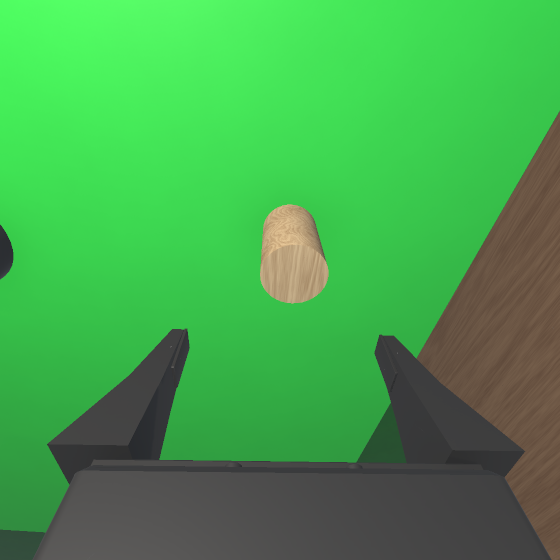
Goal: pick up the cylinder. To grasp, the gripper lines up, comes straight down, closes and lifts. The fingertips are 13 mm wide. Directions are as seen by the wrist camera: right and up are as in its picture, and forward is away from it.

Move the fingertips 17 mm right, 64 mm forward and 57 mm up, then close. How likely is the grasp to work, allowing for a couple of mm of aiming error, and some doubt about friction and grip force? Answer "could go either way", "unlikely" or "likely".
could go either way

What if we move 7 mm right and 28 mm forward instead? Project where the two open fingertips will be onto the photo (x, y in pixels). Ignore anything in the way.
[215, 329] and [374, 334]

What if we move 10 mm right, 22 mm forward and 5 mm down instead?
[218, 339] and [383, 344]
